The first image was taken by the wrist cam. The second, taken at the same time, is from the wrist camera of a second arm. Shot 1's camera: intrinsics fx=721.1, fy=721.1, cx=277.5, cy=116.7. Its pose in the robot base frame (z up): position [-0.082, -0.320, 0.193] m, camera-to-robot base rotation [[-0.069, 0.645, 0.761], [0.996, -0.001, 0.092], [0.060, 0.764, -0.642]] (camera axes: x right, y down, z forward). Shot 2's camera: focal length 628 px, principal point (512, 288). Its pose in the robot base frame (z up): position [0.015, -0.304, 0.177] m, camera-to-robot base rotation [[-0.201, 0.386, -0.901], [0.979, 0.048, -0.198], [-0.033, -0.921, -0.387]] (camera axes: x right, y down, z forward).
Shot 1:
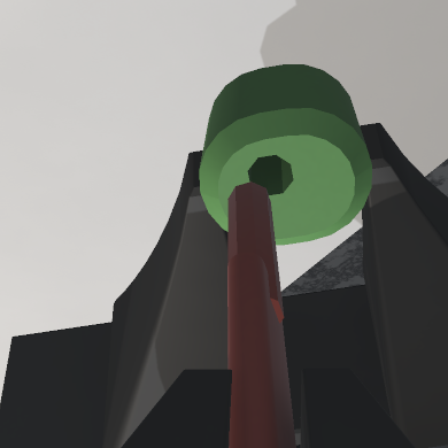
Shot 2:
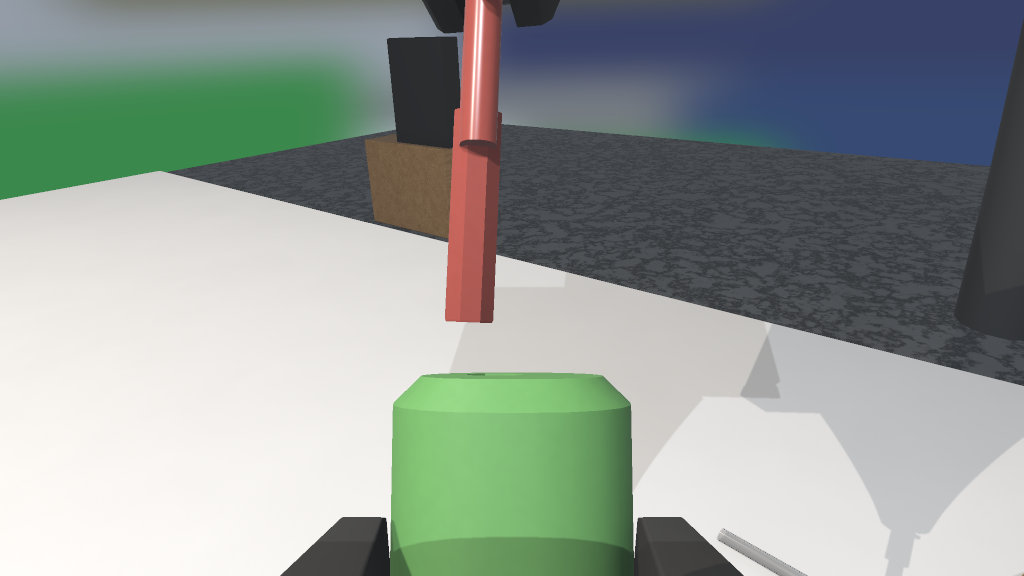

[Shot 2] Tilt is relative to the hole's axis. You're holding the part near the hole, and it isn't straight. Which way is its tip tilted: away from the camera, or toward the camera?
away

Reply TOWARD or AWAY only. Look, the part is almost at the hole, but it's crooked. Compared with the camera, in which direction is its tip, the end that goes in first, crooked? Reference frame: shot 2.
AWAY

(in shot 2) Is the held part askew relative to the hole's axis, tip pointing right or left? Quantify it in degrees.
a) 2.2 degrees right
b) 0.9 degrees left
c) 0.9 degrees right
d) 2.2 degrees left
d

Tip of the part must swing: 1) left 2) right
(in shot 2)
2

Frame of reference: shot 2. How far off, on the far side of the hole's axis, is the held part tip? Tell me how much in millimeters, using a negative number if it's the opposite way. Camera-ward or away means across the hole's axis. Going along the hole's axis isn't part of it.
0.0

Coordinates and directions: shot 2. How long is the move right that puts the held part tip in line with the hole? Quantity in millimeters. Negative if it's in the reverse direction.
2.1
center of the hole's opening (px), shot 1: (270, 175)
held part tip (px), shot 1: (249, 199)
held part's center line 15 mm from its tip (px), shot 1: (255, 304)
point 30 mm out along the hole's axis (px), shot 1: (276, 404)
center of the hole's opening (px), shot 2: (495, 374)
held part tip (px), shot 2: (468, 322)
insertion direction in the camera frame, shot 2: [0.00, 1.00, -0.10]
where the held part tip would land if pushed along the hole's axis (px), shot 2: (468, 374)
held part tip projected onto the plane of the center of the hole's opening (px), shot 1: (250, 179)

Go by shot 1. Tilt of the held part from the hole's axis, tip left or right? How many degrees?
left, 2.8 degrees

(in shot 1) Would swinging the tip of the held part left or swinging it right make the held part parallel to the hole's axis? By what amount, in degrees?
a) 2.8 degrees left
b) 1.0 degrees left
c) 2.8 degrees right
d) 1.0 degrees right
c
